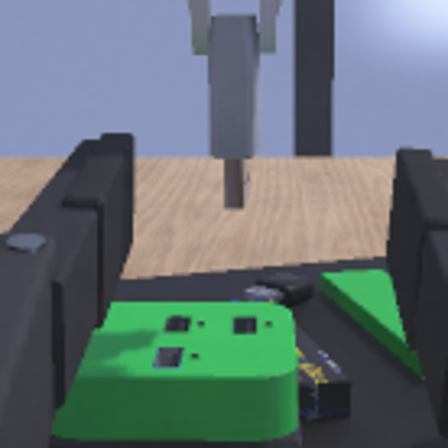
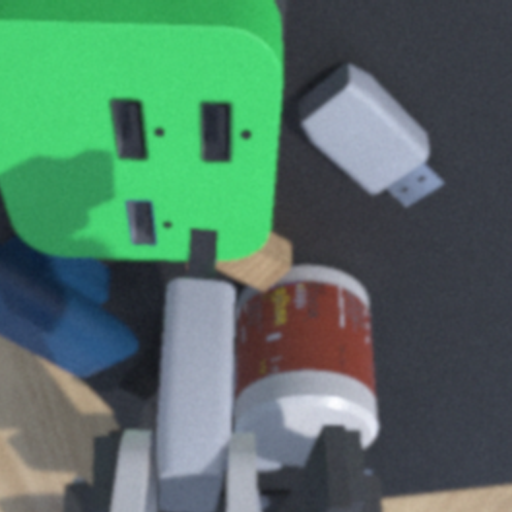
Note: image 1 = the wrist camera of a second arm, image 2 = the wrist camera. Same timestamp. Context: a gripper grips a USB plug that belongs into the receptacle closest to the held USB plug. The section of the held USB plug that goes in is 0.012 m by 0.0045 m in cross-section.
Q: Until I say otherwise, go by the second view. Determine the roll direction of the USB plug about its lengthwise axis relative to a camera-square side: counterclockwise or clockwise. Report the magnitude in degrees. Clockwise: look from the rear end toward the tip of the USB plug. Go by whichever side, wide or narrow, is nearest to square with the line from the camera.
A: clockwise, 2 degrees

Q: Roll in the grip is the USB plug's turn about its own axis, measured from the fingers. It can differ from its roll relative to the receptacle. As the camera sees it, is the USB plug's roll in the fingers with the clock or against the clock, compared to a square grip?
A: with the clock

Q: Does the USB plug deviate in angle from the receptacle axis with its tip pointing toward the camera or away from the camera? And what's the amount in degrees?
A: toward, 2 degrees

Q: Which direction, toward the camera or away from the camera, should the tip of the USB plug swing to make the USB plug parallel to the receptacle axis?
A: away

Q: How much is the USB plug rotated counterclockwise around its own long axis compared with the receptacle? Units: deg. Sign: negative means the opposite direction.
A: -5

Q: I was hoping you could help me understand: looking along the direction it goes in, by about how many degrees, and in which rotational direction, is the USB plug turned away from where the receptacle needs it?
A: 5° clockwise

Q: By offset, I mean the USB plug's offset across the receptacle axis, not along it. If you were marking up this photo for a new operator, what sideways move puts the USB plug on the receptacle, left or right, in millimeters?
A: Right, 1.6 mm
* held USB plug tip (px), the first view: (237, 204)
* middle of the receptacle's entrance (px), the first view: (245, 324)
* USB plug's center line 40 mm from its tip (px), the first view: (234, 26)
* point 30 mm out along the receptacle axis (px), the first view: (244, 197)
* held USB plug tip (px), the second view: (201, 252)
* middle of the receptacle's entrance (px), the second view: (216, 133)
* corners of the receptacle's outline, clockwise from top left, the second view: (201, 102), (231, 103), (230, 161), (202, 160)
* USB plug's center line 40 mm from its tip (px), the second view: (189, 478)
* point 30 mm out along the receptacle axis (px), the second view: (210, 263)
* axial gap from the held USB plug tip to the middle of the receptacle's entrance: 28.3 mm
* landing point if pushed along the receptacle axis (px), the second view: (207, 130)
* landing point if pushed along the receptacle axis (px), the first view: (238, 323)
